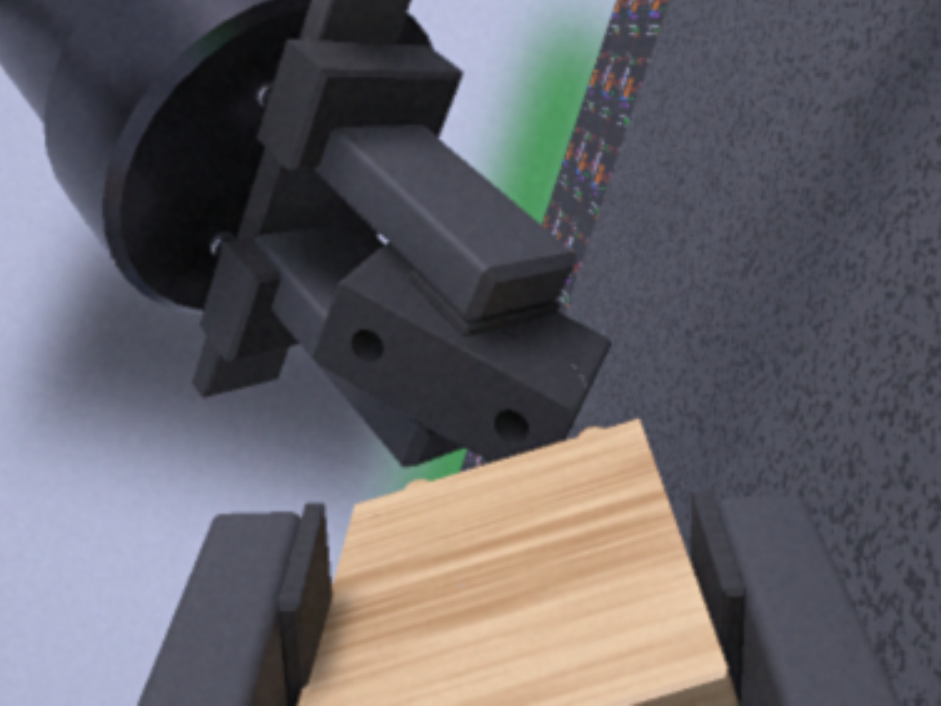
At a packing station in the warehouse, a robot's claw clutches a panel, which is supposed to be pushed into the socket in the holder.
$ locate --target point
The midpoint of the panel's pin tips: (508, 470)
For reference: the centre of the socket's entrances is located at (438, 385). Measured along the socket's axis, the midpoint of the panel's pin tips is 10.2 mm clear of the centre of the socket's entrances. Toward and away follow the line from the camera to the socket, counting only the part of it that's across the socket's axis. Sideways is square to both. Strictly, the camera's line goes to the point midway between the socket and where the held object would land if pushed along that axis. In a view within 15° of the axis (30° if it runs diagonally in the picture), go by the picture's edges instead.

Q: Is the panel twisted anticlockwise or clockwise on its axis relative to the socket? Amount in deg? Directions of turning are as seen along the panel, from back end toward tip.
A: Anticlockwise, 40°
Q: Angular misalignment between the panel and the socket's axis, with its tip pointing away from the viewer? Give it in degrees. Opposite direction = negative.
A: 17
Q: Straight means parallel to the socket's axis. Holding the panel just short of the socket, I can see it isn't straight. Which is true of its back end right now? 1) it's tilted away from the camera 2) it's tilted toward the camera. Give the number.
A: 2
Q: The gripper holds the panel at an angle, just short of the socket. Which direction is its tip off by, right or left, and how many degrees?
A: Left, 12 degrees
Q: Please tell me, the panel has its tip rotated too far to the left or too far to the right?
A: Too far to the left.
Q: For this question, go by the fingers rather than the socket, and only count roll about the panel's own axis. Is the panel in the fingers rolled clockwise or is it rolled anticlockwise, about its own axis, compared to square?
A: Anticlockwise
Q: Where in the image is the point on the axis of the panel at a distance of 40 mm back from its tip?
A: (513, 652)
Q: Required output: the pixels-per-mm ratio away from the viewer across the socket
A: 5.4
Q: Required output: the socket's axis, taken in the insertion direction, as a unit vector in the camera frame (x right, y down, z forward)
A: [0.32, -0.23, 0.92]
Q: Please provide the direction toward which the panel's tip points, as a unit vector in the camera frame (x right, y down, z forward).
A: [-0.01, -0.10, 1.00]
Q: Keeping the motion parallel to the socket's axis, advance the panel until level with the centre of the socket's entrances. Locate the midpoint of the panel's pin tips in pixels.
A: (529, 431)
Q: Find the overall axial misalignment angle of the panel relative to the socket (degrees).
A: 21°
